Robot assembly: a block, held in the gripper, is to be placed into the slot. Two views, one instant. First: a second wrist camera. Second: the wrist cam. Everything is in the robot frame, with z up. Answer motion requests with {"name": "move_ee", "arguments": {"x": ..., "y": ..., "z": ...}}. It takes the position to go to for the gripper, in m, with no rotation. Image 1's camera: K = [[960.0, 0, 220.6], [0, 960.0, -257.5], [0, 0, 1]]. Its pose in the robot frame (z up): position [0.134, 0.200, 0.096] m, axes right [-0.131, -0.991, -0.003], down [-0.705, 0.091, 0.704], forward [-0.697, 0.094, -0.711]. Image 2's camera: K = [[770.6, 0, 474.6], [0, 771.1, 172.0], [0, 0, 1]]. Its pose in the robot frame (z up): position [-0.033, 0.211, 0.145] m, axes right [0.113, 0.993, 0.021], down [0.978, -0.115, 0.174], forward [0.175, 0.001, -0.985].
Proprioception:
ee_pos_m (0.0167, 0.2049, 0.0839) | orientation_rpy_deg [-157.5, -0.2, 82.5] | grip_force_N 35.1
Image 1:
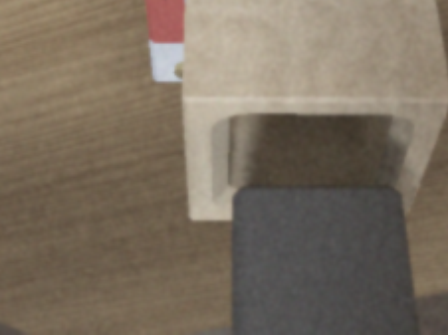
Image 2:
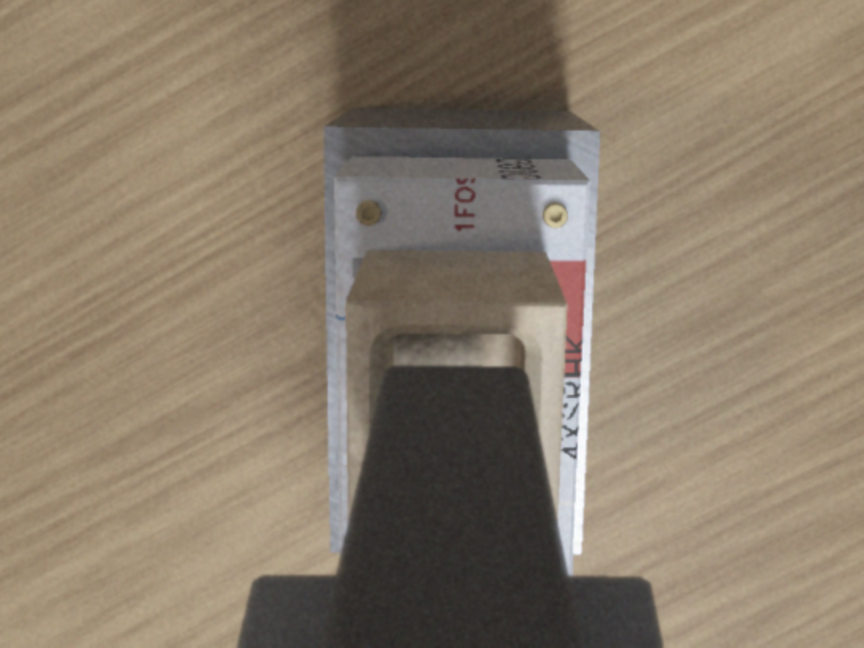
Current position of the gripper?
(0.0167, 0.2049, 0.0839)
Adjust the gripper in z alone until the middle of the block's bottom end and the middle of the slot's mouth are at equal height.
{"name": "move_ee", "arguments": {"x": 0.0167, "y": 0.2049, "z": 0.0776}}
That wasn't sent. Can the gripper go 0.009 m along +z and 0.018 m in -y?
{"name": "move_ee", "arguments": {"x": 0.0167, "y": 0.1869, "z": 0.0929}}
